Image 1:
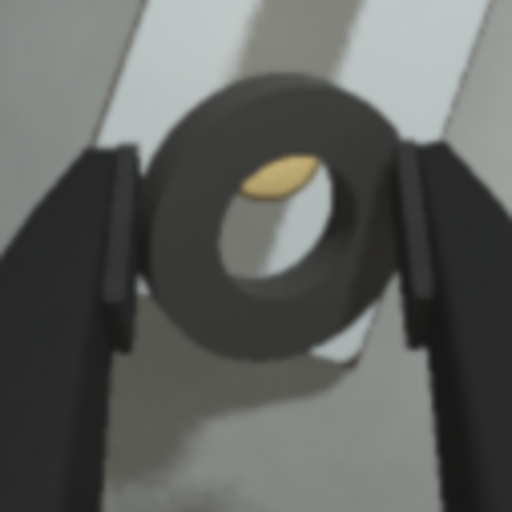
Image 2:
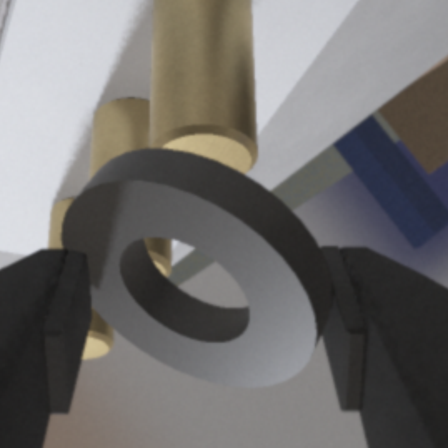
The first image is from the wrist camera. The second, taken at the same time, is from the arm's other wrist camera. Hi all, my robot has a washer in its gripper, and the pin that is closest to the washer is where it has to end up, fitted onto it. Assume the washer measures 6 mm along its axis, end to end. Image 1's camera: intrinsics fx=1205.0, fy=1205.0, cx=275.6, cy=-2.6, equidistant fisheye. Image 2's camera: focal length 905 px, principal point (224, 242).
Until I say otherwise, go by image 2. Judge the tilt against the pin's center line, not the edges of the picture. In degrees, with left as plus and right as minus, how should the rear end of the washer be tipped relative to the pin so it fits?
-26.0°
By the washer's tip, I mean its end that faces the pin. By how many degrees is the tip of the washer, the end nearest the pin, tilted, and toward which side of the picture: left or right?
26.0° to the right
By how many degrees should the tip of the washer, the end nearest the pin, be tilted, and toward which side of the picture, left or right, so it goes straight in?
26.0° to the left
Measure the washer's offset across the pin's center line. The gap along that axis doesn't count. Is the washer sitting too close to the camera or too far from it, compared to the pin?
Too close
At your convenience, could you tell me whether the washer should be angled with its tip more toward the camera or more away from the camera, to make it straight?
Toward
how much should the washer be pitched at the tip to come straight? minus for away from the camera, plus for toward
+15.1°
